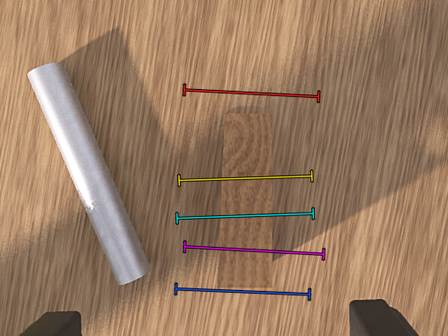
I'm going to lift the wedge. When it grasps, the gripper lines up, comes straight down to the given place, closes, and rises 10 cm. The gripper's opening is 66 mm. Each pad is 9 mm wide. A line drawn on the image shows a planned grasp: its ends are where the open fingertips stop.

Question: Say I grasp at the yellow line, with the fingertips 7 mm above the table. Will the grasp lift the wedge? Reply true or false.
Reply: true
